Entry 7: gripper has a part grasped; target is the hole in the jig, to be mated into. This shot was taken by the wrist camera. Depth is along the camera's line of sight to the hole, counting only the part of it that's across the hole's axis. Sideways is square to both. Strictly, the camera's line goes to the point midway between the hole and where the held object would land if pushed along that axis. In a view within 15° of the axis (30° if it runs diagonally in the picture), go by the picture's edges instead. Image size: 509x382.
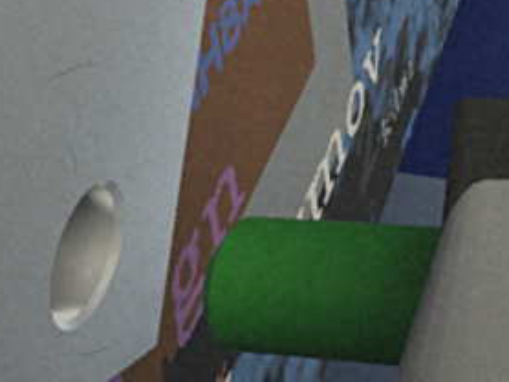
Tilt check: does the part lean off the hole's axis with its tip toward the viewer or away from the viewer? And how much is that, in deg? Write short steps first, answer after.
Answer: If it were straight, the part would be seen about 70° from end-on
It's seen about 60° from end-on
Its tail end leans 70 - 60 = 10° toward the viewer, so its tip points away from the viewer
So: 10° away
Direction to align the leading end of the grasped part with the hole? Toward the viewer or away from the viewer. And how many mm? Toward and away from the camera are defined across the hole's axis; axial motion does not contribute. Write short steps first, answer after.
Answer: Tip at (225, 280), hole at (89, 253)
Gap along the axis ≈ 14.5 mm
Pushed straight in, it lands at (85, 259)
Its miss has a component of 1.7 px toward the viewer
Scale that way ≈ 4.5 px/mm
Offset = 1.7 / 4.5 = 0.4 mm
So: 0.4 mm away
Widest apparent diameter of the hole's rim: 140 px
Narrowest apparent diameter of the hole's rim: 55 px
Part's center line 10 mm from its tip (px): (318, 287)
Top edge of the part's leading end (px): (233, 237)
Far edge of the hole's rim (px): (115, 257)
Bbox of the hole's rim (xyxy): [54, 187, 120, 321]
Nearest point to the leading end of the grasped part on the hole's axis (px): (227, 274)
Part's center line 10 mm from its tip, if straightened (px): (324, 296)
